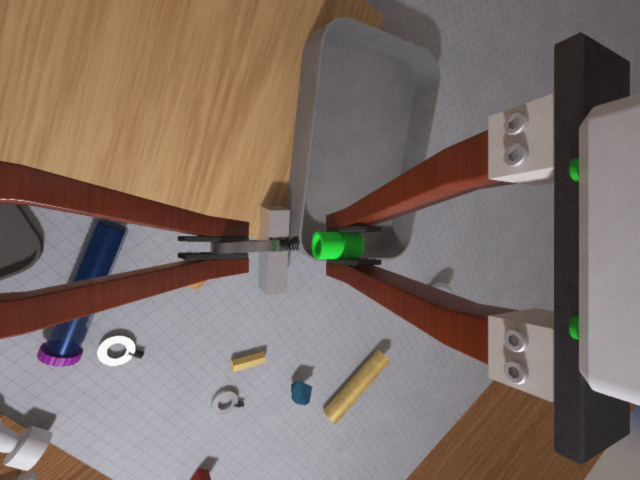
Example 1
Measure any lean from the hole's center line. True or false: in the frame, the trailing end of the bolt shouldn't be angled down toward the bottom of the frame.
True
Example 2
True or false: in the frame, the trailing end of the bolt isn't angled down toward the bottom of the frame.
False
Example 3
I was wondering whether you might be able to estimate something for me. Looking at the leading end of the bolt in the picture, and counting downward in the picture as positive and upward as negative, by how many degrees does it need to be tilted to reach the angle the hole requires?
+3°
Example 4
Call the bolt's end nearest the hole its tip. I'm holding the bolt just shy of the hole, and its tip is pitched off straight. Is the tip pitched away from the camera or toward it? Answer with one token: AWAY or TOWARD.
TOWARD
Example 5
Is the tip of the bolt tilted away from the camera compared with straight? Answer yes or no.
no
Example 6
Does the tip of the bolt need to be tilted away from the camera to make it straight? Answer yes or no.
yes
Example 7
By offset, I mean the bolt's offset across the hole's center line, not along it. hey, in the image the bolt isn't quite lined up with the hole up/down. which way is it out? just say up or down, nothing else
up
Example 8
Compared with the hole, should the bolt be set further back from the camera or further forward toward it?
Further forward
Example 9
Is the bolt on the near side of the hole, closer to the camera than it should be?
No
